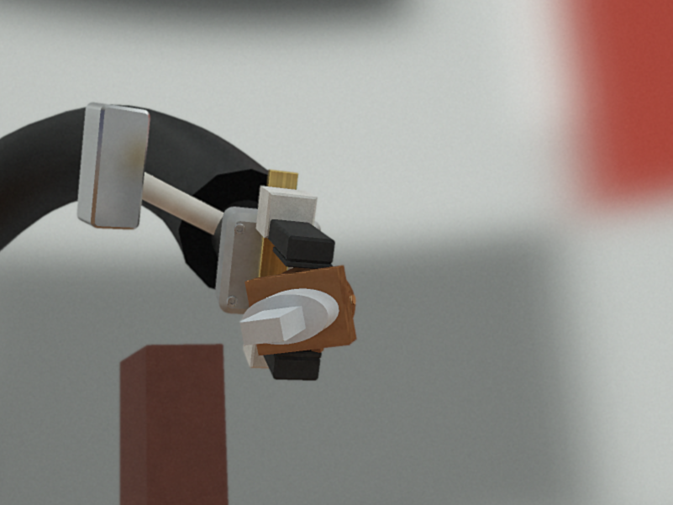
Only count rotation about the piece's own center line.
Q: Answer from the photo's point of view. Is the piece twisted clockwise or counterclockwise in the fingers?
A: counterclockwise

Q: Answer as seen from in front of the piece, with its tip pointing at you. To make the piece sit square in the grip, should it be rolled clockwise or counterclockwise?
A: clockwise

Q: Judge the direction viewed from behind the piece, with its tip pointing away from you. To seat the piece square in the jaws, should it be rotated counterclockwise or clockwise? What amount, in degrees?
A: counterclockwise, 18°

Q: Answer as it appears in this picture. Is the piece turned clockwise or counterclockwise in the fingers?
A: counterclockwise
